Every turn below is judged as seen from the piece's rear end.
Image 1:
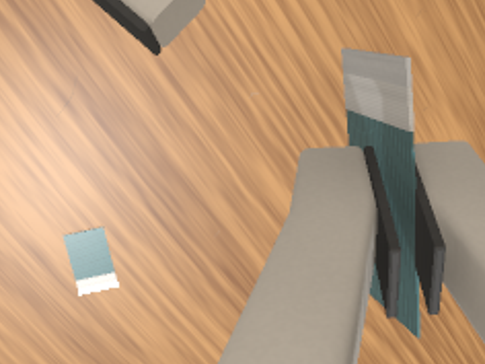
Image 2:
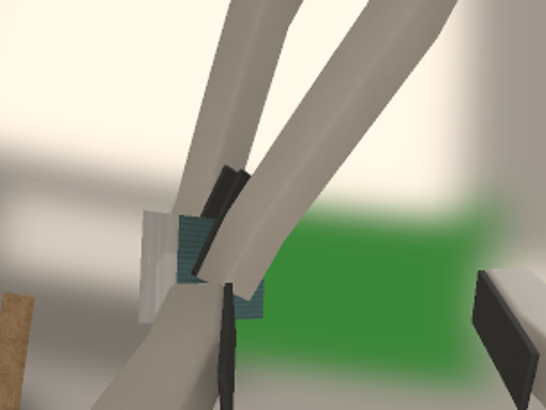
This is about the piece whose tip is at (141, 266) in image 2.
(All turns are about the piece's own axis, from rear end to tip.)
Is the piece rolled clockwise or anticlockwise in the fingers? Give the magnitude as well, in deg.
clockwise, 15°
